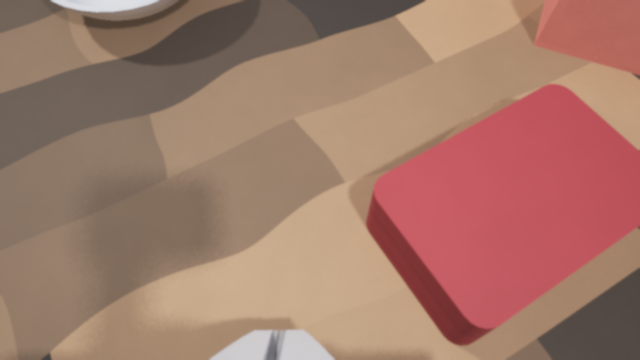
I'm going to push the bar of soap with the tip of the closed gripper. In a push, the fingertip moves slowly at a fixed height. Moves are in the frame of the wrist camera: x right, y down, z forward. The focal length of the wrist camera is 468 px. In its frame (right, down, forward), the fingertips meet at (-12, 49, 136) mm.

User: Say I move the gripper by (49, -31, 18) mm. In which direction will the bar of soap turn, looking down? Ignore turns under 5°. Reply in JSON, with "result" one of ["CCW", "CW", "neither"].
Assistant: {"result": "neither"}

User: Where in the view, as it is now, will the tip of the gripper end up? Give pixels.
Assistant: (432, 237)
